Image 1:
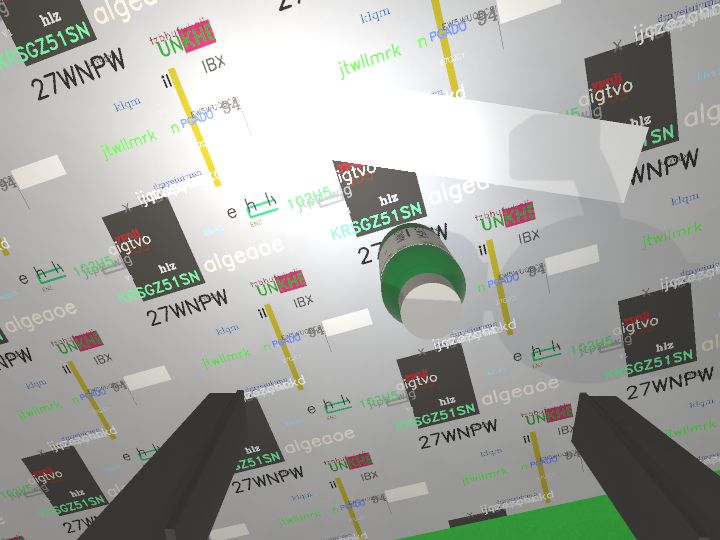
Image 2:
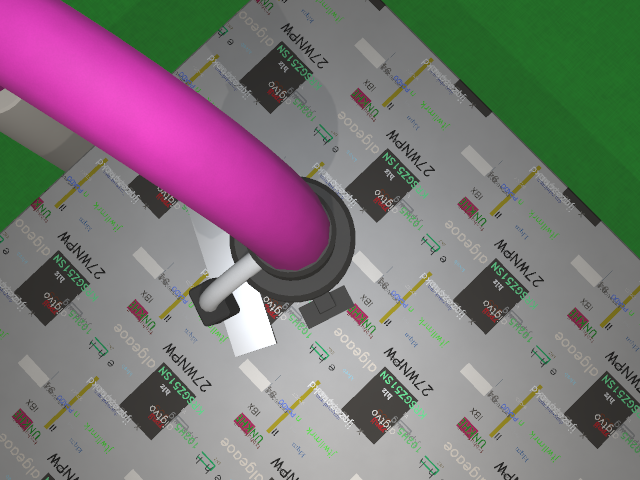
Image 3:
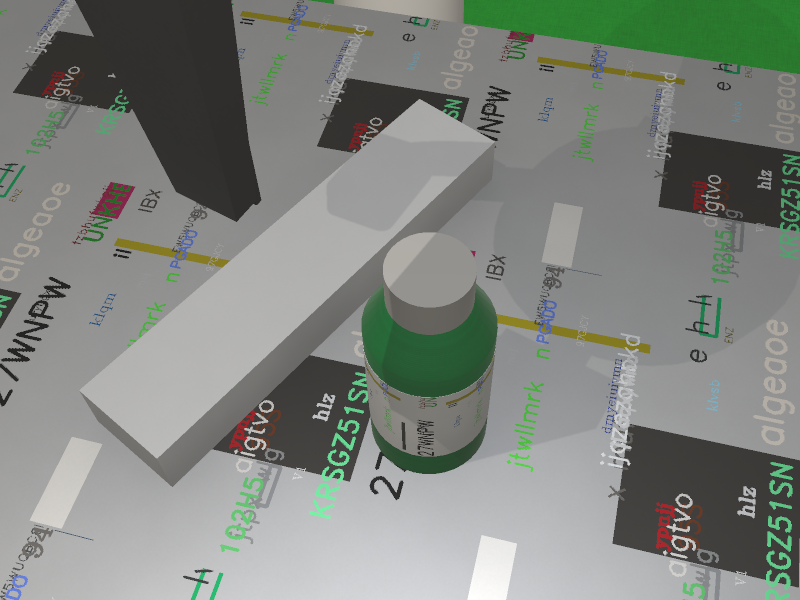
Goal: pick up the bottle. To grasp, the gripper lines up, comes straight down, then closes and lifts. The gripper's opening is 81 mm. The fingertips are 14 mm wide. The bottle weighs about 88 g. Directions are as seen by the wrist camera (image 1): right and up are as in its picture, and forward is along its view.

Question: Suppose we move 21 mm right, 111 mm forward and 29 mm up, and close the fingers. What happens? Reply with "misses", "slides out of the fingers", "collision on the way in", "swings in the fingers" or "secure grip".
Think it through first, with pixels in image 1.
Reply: Open fingertips: (345, 282) and (504, 283)
Their height above the table: 70 mm
Way in: clear.
The fingers overlap it by 27 mm from their tips.
Width at the pads: 40 mm
Once gripped, the pads press on it about 30° from head-on.
Weight: about 88 g
Center of mass: (418, 274), 4 mm horizontally from the middle of where it's gripped
The pads can hold that.
Answer: secure grip
